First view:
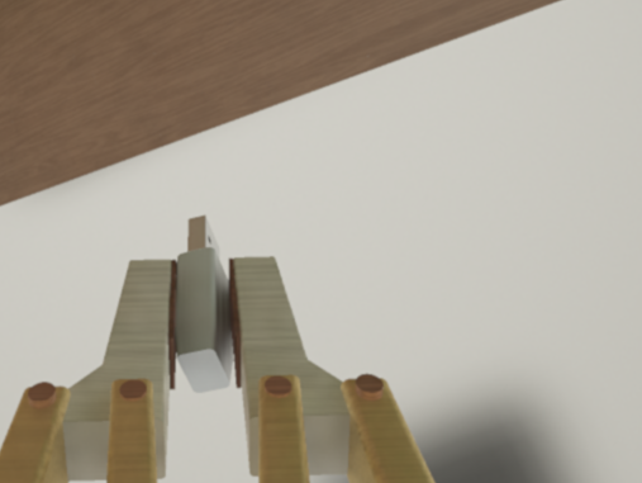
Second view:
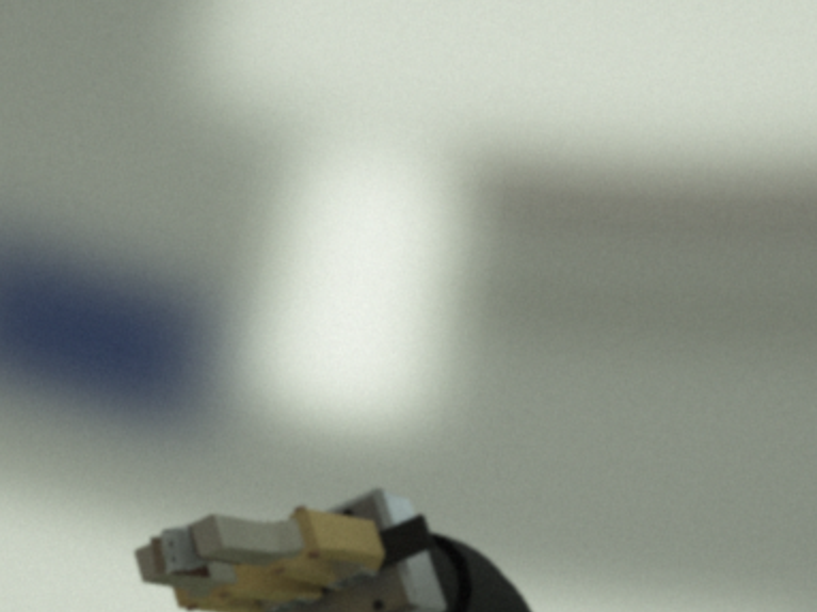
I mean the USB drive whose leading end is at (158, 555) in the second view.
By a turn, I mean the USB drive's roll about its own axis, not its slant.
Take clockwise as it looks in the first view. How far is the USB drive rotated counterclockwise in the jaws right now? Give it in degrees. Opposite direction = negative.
17
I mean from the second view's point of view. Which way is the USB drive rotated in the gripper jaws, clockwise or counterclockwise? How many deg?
clockwise, 17°
